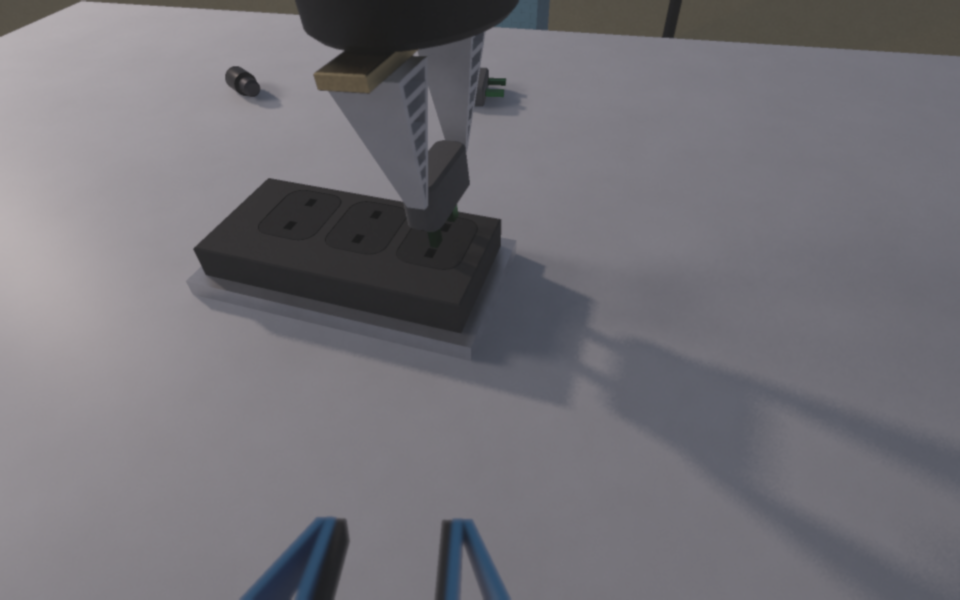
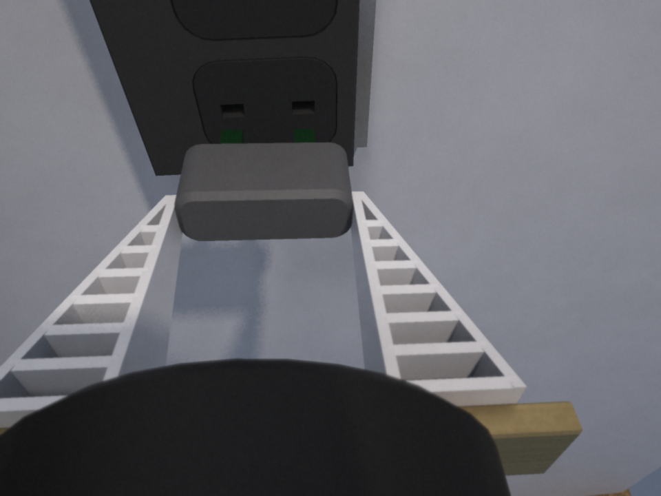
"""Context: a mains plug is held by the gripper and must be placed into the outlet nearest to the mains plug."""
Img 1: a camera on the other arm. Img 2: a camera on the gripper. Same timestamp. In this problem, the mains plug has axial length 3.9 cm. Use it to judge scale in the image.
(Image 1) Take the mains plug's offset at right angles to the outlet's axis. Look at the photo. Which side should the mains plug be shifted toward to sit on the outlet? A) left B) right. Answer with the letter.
A
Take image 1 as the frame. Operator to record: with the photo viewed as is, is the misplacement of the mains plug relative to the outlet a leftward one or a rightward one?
Rightward
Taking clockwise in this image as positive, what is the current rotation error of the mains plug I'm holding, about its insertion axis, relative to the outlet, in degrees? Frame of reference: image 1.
+2.3°
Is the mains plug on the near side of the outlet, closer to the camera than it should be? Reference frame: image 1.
Yes
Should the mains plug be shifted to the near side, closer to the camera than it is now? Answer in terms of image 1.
No
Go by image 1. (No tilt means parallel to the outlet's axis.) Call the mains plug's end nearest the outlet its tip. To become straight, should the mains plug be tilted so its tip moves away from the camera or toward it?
It should be tilted so its tip moves away from the camera.
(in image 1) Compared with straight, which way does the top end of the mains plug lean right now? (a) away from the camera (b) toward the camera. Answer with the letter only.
a
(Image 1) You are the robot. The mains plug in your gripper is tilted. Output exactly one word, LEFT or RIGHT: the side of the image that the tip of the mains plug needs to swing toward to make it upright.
LEFT
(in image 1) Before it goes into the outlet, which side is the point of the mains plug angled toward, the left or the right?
It's angled toward the right.
